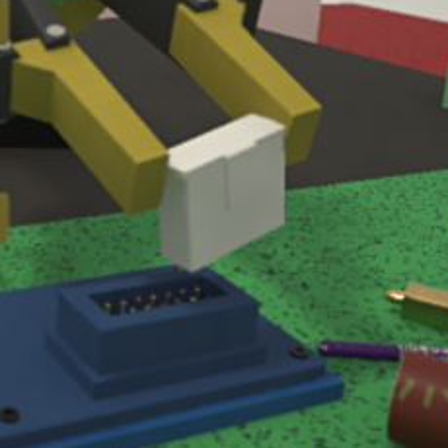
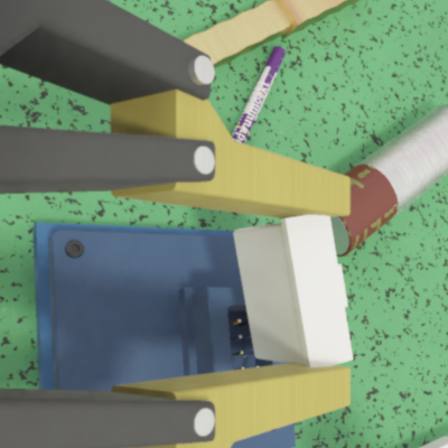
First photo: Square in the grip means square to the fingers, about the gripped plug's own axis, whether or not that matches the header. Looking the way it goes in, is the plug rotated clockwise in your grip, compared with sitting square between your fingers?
No

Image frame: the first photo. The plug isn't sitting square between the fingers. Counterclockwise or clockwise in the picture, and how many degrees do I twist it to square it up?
Clockwise, 11°

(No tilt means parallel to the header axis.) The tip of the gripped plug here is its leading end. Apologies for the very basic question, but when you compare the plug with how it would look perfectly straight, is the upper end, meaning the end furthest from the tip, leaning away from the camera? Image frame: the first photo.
No

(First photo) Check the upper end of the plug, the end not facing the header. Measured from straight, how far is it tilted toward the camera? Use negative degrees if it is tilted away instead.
8°

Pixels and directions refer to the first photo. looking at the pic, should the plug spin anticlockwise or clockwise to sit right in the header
clockwise

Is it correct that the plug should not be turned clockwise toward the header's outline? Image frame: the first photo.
No

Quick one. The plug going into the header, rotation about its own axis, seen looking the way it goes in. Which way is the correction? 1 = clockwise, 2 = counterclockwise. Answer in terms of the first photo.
1

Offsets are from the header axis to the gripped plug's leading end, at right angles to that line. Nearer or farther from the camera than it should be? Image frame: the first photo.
farther

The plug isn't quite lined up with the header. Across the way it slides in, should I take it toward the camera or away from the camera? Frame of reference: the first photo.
toward

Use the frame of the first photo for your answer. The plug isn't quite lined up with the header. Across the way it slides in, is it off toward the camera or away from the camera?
away

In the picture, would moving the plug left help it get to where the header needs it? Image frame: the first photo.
Yes

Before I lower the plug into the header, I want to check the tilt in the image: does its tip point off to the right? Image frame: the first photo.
Yes

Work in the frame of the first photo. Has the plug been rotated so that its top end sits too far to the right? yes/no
no
